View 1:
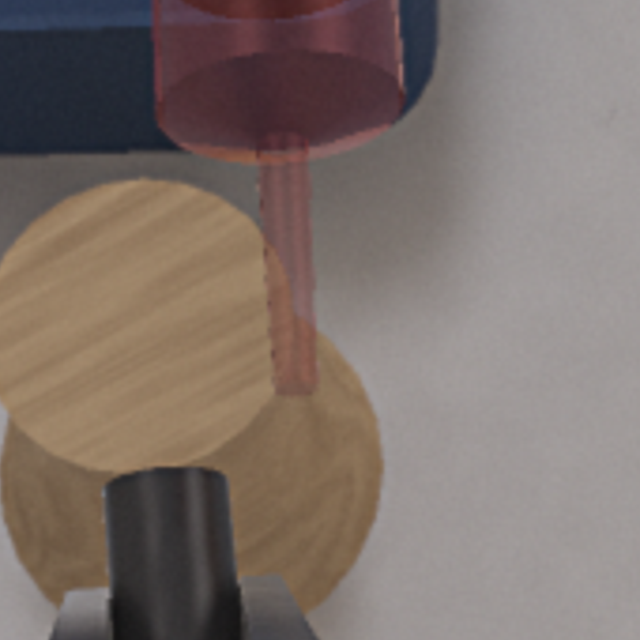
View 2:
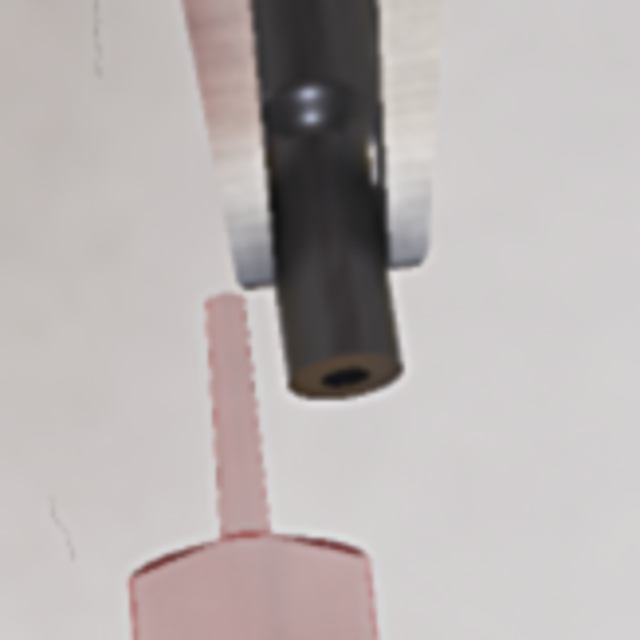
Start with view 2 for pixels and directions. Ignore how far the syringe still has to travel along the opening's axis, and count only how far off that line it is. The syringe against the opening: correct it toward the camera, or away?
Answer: away
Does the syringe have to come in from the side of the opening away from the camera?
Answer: No
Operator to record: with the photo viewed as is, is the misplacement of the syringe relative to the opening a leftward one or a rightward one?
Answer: Leftward
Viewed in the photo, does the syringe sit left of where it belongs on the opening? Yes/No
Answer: Yes
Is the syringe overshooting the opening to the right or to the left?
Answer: left
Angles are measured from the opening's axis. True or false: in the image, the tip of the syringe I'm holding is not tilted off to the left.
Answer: True
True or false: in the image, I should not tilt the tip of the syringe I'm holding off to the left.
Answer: False
